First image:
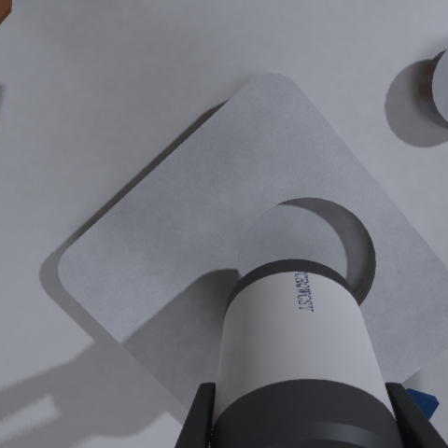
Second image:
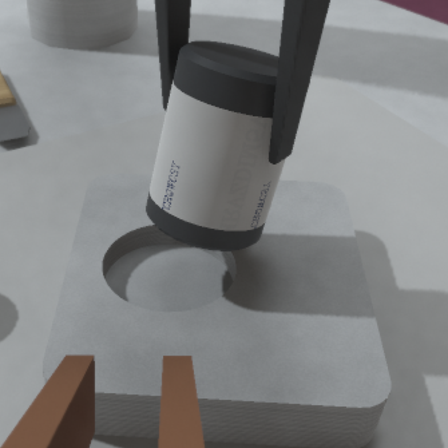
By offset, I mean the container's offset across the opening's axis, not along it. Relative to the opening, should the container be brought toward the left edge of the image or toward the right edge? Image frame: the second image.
It should be brought toward the left edge.

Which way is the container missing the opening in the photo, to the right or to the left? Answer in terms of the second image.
It's missing it to the right.

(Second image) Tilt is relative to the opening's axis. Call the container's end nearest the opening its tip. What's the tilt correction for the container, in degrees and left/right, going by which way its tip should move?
11° right

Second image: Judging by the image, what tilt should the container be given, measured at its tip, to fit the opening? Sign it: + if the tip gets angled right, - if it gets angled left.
11°

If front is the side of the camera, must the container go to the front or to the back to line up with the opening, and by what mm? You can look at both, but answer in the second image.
To the front, 3 mm.

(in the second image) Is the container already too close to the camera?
No

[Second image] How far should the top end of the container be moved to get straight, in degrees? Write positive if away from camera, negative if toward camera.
-12°

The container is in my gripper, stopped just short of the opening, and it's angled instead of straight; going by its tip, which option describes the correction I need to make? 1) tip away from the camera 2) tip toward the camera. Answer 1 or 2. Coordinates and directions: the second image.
1

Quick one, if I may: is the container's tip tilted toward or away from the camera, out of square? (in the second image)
Toward
